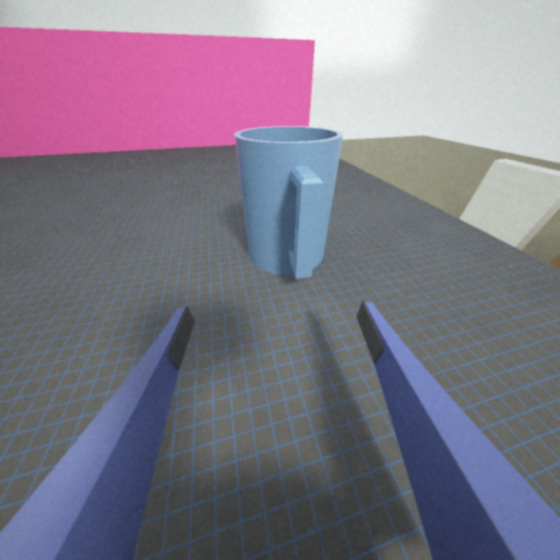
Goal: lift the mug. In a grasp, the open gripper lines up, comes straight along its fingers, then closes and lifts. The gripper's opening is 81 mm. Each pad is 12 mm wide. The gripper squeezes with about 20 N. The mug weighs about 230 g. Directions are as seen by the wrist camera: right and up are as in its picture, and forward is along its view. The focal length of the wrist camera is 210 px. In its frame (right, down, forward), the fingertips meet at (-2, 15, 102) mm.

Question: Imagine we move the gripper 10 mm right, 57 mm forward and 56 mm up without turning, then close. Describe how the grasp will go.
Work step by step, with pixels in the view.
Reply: Open fingertips: (237, 227) and (344, 225)
Their height above the table: 47 mm
Way in: clear.
The fingers overlap it by 29 mm from their tips.
Width at the pads: 11 mm
Once gripped, the pads press on it head-on.
Weight: about 230 g
Center of mass: (288, 212)
The pads can hold that.
Answer: It's held firmly, and lifts cleanly.
